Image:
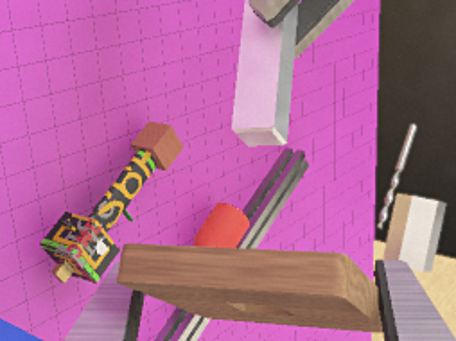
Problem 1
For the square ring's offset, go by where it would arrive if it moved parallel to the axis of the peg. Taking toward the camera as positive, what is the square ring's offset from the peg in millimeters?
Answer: -7.3 mm

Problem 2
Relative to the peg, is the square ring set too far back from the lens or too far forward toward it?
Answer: Too far back from the lens, 7.3 mm.

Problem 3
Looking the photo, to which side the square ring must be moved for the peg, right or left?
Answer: Left

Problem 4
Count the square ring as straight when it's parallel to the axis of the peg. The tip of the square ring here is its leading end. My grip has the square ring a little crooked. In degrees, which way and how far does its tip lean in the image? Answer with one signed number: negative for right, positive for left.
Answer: -2°

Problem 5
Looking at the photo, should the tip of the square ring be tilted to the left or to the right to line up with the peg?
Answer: To the left.
